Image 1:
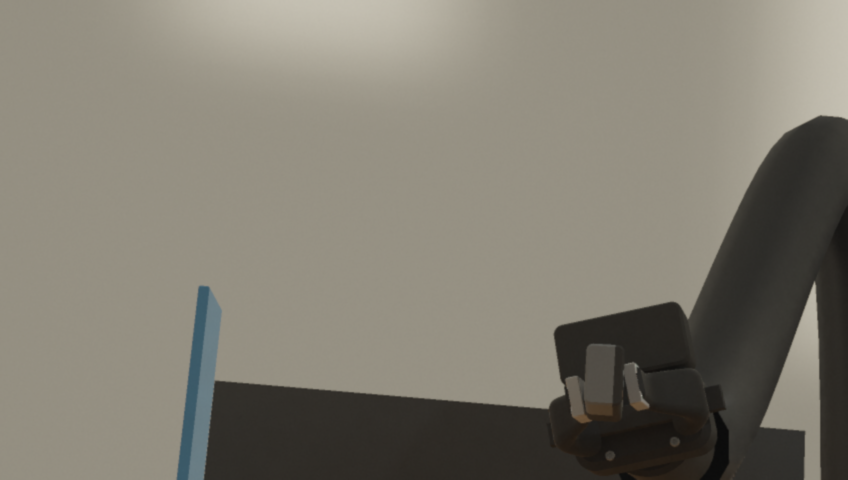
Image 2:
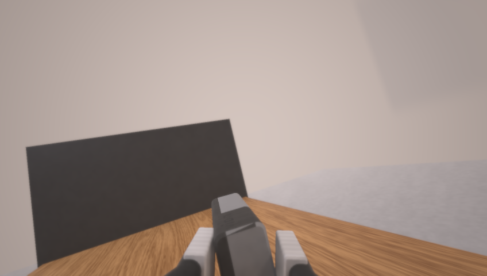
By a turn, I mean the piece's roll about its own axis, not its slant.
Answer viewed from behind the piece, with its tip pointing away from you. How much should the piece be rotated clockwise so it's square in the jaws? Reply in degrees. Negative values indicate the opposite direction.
14.8
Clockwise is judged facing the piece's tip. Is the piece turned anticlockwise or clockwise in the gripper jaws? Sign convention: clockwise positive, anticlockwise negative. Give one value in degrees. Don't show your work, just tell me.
14.8
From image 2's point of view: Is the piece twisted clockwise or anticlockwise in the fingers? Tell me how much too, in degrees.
14.8° anticlockwise
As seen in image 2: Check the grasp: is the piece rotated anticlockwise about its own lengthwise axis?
yes
